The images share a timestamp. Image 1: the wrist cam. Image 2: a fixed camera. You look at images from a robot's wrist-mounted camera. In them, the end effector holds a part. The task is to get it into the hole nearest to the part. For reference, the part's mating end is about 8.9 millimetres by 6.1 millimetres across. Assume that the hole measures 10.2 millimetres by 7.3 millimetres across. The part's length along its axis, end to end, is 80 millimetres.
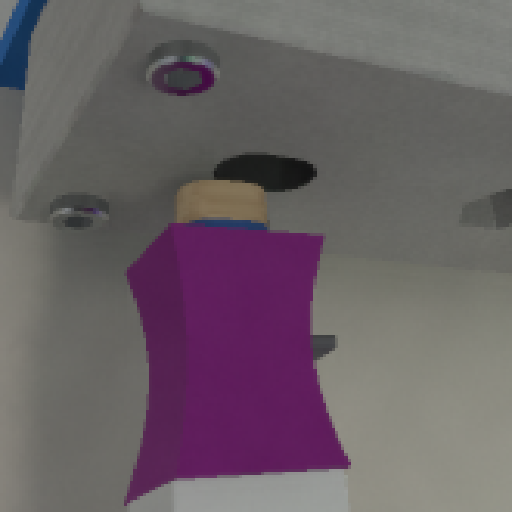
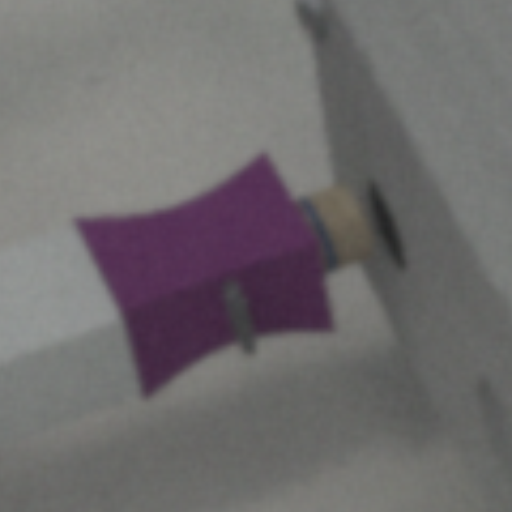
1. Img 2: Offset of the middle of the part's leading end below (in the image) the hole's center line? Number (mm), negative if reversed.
-1
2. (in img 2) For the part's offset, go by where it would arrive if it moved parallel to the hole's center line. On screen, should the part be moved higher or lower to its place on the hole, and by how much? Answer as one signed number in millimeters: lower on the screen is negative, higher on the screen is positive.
-1 mm
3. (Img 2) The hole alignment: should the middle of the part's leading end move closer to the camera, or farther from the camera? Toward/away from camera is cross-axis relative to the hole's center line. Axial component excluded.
Closer
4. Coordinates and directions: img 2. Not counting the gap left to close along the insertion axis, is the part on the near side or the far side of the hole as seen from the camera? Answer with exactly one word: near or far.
far
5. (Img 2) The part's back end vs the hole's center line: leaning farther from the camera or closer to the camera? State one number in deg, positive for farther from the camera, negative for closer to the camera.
-1
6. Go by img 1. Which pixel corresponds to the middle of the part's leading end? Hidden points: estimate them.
x=220, y=193
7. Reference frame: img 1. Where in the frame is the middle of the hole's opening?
x=265, y=173
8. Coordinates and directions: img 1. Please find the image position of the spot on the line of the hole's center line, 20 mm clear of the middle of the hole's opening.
x=276, y=379
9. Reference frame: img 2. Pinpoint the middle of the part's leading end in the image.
x=358, y=219
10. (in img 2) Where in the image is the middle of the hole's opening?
x=386, y=225
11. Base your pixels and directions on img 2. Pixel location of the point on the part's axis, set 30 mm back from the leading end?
x=71, y=322
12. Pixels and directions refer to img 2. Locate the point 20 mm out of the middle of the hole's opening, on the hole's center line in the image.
x=192, y=286
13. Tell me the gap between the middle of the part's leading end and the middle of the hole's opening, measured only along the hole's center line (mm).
2 mm
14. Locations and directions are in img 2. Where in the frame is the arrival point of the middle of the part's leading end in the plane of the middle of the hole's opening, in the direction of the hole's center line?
x=374, y=214
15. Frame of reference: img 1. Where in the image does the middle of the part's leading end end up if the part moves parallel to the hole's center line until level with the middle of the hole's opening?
x=220, y=176
